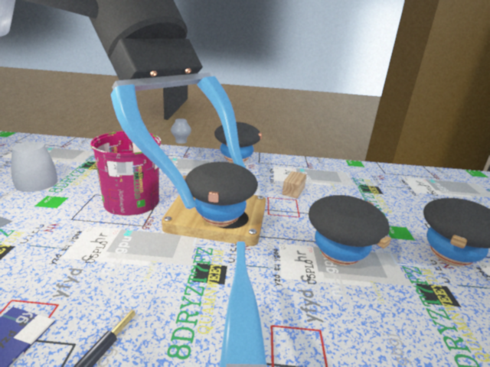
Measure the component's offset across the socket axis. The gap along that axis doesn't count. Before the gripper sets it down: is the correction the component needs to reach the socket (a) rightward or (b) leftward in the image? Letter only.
a

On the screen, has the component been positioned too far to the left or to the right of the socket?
It has been positioned too far to the left.

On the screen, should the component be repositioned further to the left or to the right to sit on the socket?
It should be repositioned further to the right.

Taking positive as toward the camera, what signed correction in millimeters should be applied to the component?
-6.0 mm

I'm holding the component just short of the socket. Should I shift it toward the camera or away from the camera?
I should shift it away from the camera.
